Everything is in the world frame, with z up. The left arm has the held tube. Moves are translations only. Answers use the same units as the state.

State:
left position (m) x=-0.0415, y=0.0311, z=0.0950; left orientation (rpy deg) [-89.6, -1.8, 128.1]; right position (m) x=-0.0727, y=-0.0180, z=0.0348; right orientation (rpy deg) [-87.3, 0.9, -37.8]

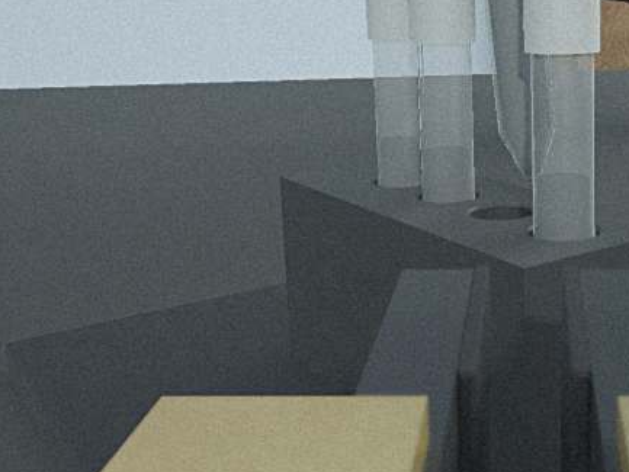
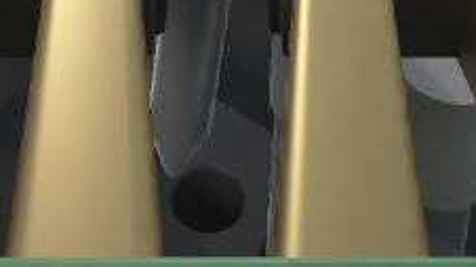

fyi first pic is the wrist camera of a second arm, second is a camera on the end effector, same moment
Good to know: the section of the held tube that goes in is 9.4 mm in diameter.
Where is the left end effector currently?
x=-0.0415, y=0.0311, z=0.0950

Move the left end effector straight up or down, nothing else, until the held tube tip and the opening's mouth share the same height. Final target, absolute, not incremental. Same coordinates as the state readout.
x=-0.0415, y=0.0311, z=0.0896

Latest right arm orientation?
[-87.3, 0.9, -37.8]
